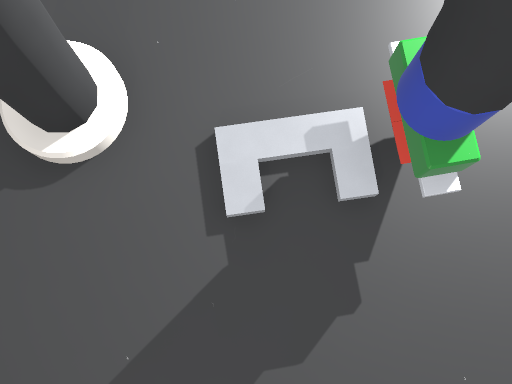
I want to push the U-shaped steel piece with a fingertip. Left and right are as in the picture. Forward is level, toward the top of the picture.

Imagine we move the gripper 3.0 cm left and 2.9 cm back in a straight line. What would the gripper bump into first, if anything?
The U-shaped steel piece
